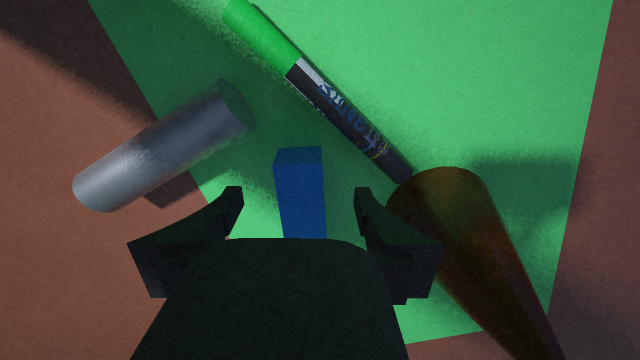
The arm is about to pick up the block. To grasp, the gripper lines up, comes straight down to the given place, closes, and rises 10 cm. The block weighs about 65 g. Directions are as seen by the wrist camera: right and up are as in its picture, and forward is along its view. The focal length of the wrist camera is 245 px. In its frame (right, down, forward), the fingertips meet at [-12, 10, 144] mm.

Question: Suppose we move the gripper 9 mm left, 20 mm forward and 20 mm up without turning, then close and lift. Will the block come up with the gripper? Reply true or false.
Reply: true

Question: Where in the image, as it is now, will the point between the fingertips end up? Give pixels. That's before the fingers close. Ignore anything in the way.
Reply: [288, 163]
